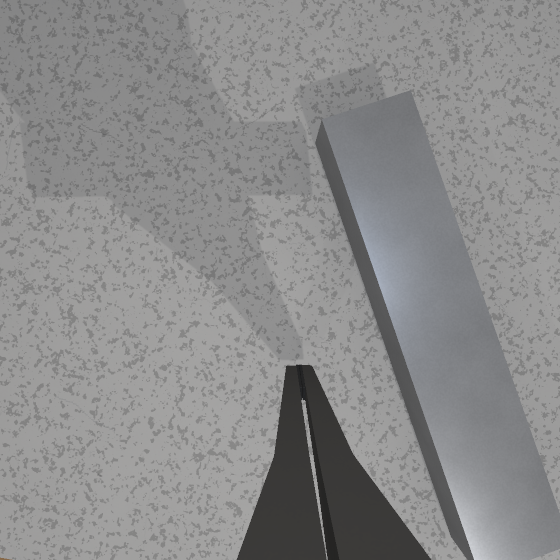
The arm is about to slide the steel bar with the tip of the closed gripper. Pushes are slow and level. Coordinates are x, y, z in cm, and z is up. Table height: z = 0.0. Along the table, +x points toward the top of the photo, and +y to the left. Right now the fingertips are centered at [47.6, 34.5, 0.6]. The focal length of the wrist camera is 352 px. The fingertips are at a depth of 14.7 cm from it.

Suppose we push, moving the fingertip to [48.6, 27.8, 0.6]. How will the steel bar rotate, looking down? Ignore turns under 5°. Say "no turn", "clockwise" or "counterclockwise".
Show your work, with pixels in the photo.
The push goes from [298, 370] to [457, 344].
In the photo, it goes mostly right.
The center of mass is at [432, 326]. Projected to the push's height, it's at [426, 325].
The push's line passes below the center of mass.
Pushing right, below the center of mass, turns it counterclockwise.
Answer: counterclockwise
